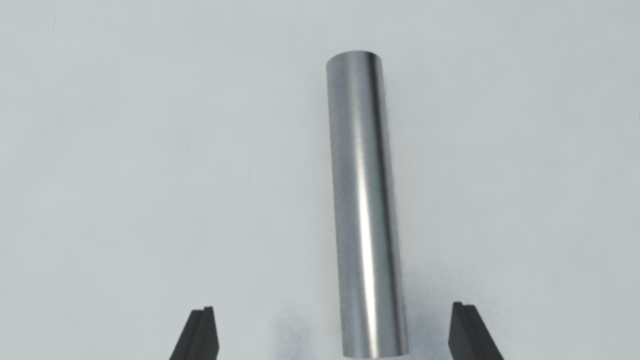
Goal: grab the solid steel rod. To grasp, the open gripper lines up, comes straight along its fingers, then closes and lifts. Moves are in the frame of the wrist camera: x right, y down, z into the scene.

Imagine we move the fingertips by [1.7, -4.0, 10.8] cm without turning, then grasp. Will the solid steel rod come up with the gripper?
Yes.

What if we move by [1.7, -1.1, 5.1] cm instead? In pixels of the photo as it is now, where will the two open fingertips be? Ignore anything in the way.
[290, 255] and [456, 252]

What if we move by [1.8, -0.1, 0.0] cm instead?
[282, 324] and [515, 319]
